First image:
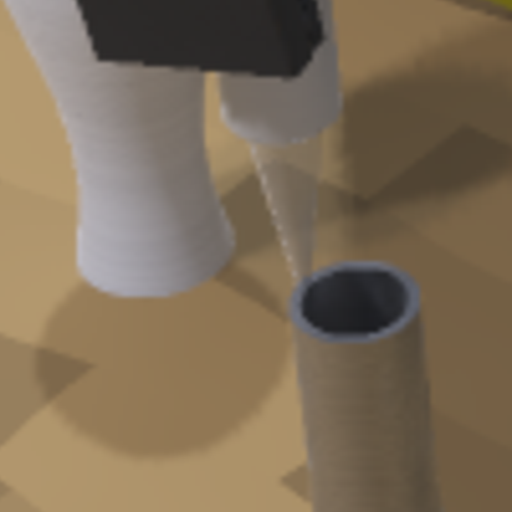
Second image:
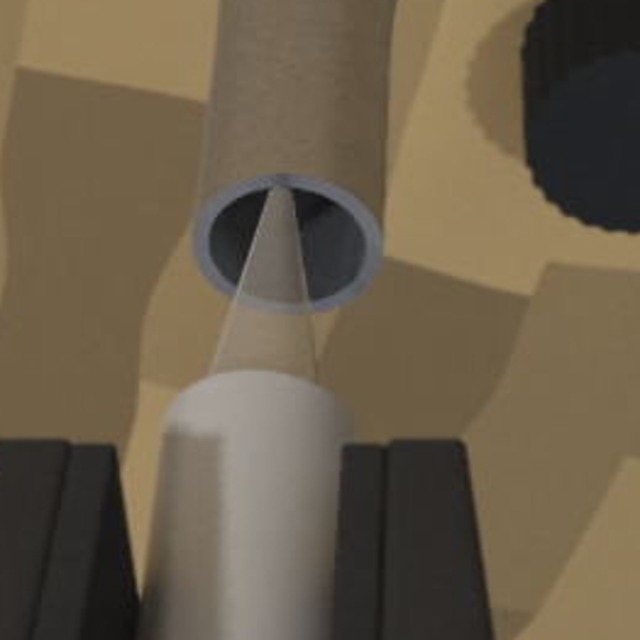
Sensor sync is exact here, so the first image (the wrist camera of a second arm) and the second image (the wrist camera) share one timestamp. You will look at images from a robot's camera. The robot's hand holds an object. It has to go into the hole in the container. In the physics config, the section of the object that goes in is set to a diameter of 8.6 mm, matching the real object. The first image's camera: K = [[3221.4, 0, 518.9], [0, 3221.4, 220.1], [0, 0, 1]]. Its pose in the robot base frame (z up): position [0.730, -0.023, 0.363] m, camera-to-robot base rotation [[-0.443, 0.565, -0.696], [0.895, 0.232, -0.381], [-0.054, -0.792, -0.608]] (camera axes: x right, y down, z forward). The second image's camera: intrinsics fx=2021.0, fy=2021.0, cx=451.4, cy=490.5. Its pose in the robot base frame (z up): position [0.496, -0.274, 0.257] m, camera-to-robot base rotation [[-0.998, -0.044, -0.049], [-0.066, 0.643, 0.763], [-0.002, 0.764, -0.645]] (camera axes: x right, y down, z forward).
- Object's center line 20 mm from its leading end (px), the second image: [263, 400]
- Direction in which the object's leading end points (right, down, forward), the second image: [0.00, -0.76, 0.64]
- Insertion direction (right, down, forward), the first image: [0.05, 0.79, 0.61]
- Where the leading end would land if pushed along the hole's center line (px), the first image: [304, 290]
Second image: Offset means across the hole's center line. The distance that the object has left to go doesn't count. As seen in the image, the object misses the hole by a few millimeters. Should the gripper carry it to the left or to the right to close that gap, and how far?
To the right, 0.8 mm
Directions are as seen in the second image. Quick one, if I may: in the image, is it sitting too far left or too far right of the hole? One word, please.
left
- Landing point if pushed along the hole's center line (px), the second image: [281, 185]
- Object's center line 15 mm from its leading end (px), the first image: [289, 171]
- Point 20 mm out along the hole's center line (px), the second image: [271, 448]
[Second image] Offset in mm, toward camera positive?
6.0 mm
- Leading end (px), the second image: [280, 196]
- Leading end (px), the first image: [303, 282]
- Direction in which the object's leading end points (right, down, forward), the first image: [0.05, 0.79, 0.61]
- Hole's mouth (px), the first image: [354, 301]
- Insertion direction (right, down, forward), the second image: [0.00, -0.76, 0.64]
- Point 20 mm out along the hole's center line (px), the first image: [338, 152]
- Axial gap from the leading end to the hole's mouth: 1.1 mm
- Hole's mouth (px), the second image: [287, 247]
